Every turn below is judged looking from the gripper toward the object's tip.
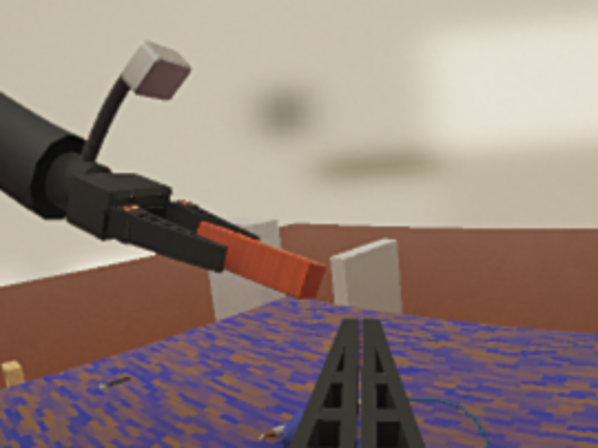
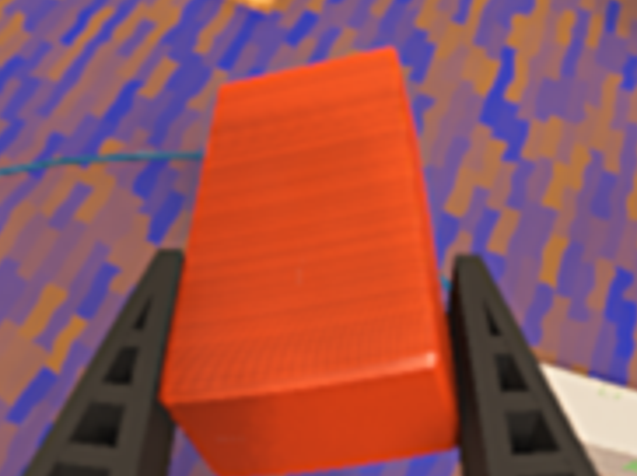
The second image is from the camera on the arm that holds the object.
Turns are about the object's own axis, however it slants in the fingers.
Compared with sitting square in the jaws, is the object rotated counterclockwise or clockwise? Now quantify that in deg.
counterclockwise, 15°
